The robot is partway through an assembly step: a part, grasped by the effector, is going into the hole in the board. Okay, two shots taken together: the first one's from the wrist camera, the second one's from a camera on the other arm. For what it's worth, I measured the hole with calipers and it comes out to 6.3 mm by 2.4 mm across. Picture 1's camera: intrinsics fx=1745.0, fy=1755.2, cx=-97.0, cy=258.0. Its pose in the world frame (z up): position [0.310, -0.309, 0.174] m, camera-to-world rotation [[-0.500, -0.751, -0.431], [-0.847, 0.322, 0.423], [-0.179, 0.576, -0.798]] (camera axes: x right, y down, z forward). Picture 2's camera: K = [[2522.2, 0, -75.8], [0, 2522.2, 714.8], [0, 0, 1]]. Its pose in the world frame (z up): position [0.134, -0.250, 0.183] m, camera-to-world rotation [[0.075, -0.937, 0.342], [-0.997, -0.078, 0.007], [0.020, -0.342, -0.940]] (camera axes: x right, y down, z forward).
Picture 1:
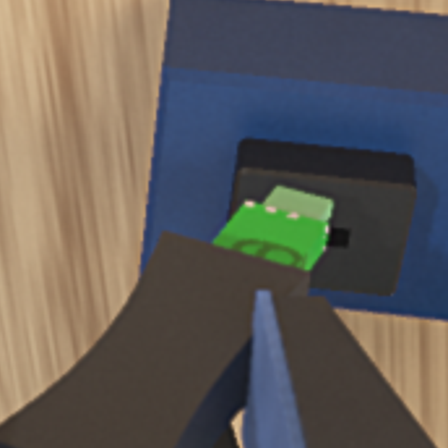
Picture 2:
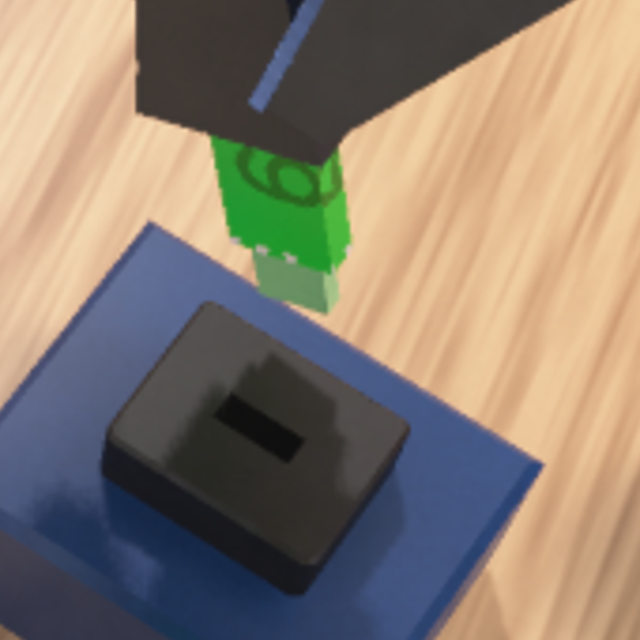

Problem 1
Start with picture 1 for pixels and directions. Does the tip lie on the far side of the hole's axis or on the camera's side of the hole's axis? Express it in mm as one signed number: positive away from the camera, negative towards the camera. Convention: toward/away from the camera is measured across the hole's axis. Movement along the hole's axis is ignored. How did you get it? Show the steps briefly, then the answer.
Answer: Picture 1: tip at [304, 200], hole at [317, 235]
Picture 2: tip at [299, 297], hole at [259, 428]
Let g be the gap along the axis, d the offset away from picture 1's camera, and s the offset to the right in picture 1
s ≈ -1.2 mm
In picture 1 it looks -3.4 mm out along the axis: 0.57 g + 0.82 d = -3.4
In picture 2 it looks 9.3 mm out along the axis: 0.47 g - 0.88 d - 0.12 s = 9.3
Solving: g = 5.1 mm, d = -7.7 mm
So: -7.7

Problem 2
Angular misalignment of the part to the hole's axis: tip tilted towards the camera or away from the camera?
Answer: Away

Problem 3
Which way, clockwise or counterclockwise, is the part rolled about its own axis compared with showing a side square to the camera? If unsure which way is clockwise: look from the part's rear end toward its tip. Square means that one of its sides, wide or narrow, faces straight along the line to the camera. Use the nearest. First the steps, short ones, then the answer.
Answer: Across its tip, its midline runs from [276, 192] to [332, 207]
Square to the camera, that would run from [280, 182] to [328, 217]
So it's rolled about 26° counterclockwise
So: Counterclockwise

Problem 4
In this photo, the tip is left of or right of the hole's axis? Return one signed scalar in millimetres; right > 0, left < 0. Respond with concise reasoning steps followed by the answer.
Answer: Tip at [304, 200], hole at [317, 235]
Gap along the axis ≈ 5.2 mm
Pushed straight in, it lands at [304, 170]
Its miss has a component of 12.4 px left
Scale that way ≈ 10.34 px/mm
Offset = 12.4 / 10.34 = 1.2 mm
So: -1.2

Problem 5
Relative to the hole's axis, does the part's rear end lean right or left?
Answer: Left
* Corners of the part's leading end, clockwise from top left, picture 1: [277, 185], [333, 200], [331, 214], [275, 200]
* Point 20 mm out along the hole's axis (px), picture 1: [319, 360]
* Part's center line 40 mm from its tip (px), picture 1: [132, 422]
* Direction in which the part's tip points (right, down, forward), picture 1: [0.51, -0.46, 0.73]
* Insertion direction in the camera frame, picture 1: [0.18, -0.58, 0.80]
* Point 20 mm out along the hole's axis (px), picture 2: [305, 284]
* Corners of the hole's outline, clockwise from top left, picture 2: [230, 392], [306, 439], [288, 464], [212, 416]
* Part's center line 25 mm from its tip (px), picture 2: [252, 18]
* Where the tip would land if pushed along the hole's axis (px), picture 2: [288, 334]
